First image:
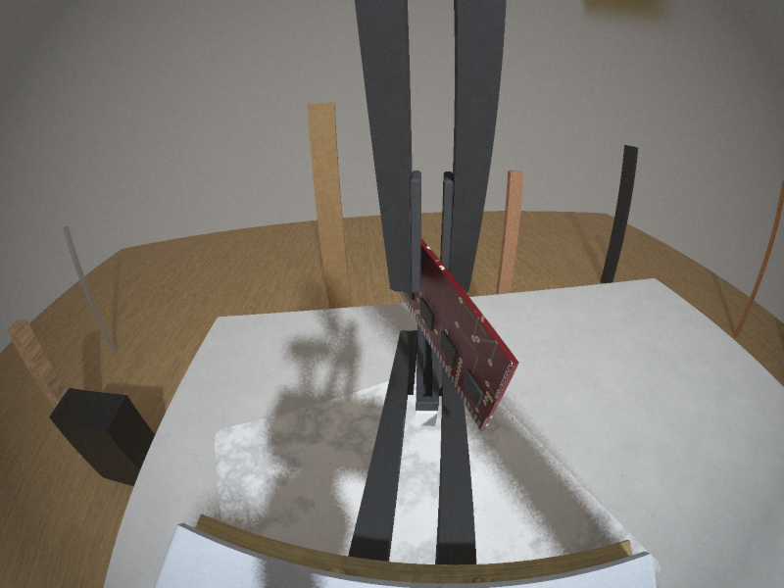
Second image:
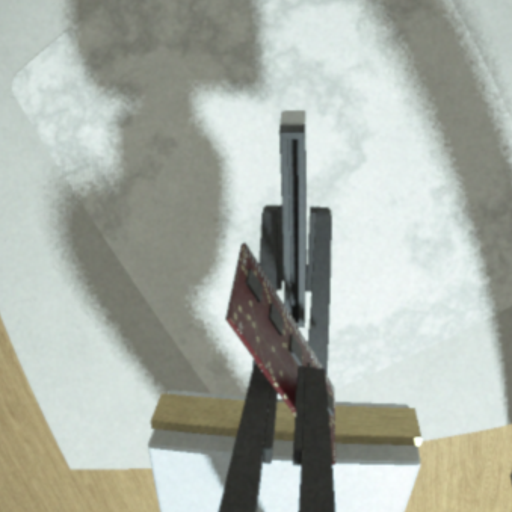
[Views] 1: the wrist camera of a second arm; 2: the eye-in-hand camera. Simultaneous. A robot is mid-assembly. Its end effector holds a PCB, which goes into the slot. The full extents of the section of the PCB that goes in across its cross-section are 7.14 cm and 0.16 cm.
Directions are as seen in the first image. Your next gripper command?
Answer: Turn the PCB 25° clockwise, as seen from its tail end. Shift the PCB 1.1 mm to the left and 23.1 mm away from the viewer. Then guide it straight in.

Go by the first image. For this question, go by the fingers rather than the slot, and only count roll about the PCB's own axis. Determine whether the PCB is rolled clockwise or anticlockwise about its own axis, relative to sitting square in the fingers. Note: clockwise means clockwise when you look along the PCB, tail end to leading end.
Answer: Anticlockwise
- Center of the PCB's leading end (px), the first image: (429, 340)
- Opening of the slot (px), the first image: (427, 318)
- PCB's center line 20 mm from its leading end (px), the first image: (431, 298)
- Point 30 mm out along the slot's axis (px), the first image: (429, 262)
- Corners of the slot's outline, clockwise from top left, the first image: (423, 262), (429, 262), (432, 396), (422, 396)
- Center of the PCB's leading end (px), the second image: (293, 323)
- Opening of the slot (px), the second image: (294, 241)
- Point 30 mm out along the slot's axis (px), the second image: (291, 297)
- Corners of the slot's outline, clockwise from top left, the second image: (287, 139), (297, 139), (299, 323), (290, 323)
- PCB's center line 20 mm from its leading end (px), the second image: (291, 366)
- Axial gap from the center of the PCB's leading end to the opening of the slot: 15.4 mm
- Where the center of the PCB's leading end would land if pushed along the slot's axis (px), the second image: (295, 295)
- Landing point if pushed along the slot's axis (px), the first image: (427, 364)

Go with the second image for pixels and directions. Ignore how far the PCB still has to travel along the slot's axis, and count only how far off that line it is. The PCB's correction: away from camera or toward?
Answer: Toward the camera.

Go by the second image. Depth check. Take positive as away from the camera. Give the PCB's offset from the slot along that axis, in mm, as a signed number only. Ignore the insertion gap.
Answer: +23.1
